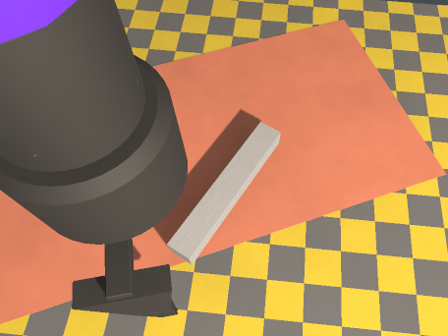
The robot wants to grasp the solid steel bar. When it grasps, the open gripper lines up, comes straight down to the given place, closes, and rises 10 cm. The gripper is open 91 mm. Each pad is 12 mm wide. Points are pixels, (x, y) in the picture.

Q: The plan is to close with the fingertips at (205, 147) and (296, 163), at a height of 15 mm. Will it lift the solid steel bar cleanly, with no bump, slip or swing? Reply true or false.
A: false
